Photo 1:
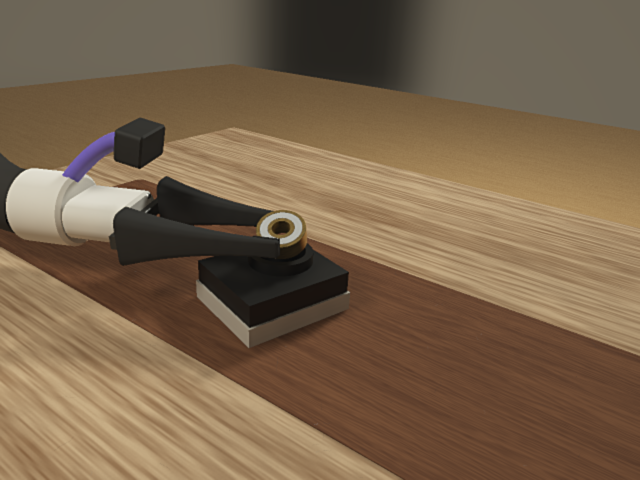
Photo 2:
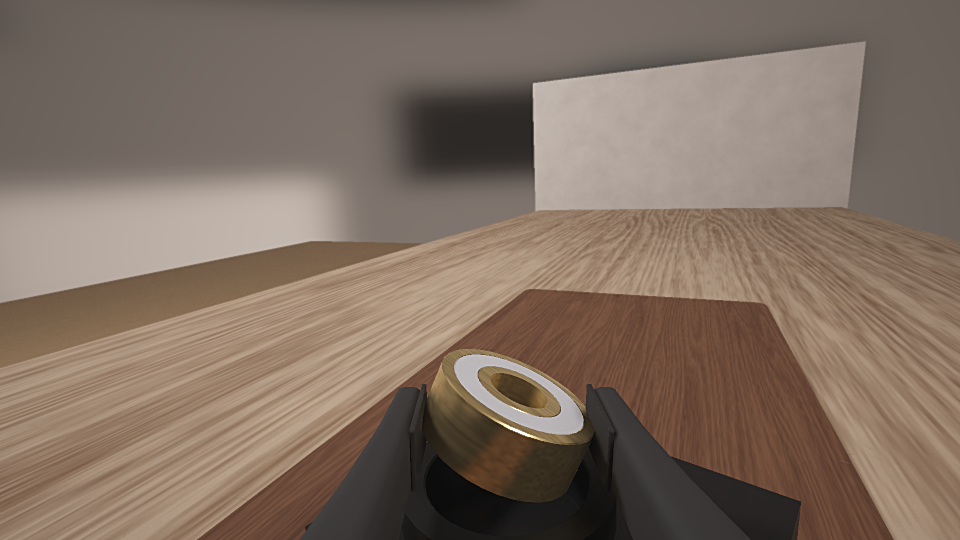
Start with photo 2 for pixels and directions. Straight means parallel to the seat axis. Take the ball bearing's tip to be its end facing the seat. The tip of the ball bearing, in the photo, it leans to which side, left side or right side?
left
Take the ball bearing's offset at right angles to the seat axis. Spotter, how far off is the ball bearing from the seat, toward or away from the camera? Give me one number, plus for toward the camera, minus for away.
-0.8 mm
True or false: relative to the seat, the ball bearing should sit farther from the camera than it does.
False
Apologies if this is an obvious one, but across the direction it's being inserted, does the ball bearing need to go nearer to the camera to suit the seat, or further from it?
nearer
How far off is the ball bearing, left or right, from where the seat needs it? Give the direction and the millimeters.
2.2 mm left
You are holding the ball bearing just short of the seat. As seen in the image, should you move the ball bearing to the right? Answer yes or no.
Yes
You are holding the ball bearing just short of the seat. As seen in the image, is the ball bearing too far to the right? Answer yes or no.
No
